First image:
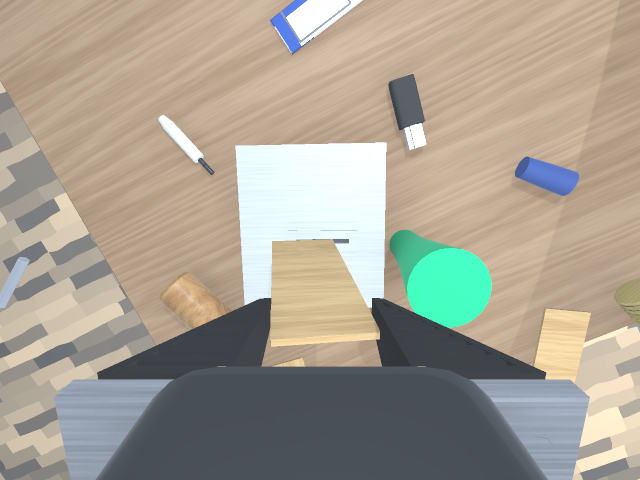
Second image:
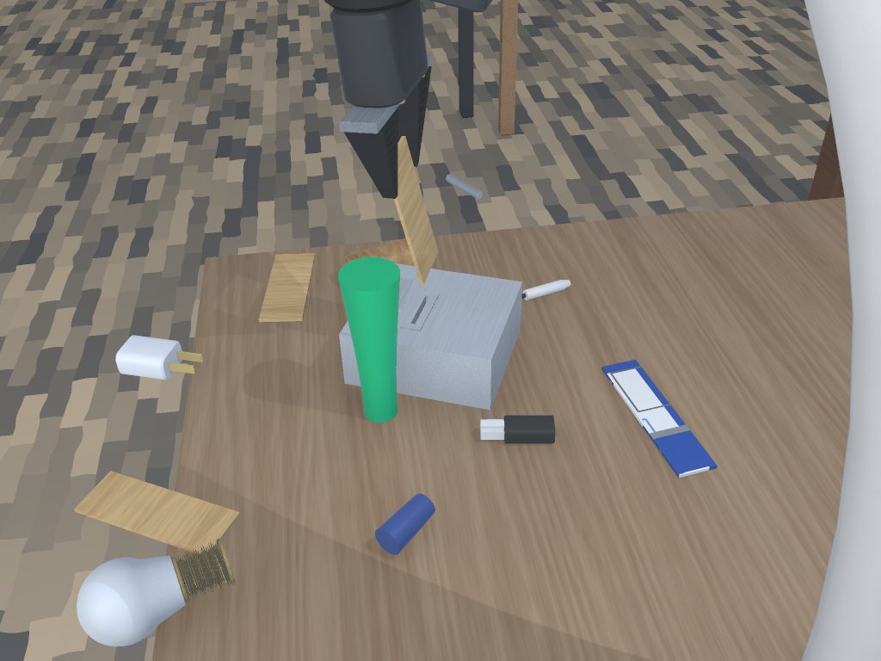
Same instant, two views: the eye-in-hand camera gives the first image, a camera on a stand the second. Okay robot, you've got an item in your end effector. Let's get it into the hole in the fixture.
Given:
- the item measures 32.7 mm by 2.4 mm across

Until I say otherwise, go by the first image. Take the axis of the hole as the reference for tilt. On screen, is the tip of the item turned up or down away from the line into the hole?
up
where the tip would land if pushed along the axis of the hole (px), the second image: [430, 302]
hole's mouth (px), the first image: [322, 241]
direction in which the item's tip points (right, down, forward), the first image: [-0.13, -0.31, 0.94]
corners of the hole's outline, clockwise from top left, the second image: [425, 295], [429, 296], [414, 324], [410, 323]
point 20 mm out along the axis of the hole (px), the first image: [320, 247]
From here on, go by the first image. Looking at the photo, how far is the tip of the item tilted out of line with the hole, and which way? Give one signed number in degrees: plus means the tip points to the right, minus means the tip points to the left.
-10°
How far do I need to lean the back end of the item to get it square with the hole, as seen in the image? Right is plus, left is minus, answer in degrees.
-10°
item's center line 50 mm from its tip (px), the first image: [312, 280]
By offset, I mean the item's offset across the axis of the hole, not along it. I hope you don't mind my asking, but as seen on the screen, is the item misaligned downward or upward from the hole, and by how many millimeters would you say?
Upward, 4.4 mm
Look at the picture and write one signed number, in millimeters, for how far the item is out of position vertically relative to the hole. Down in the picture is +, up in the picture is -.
-4.4 mm
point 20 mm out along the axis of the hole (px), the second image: [419, 284]
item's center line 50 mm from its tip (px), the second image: [411, 208]
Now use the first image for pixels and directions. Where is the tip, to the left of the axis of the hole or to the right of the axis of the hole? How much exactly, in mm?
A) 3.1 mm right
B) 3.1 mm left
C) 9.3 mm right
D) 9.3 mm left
D
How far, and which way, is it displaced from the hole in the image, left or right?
9.3 mm left
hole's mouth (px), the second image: [420, 309]
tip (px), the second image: [429, 268]
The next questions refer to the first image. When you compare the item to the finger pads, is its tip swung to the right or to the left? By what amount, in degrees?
left, 7 degrees
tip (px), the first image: [302, 242]
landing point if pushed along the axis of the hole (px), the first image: [307, 234]
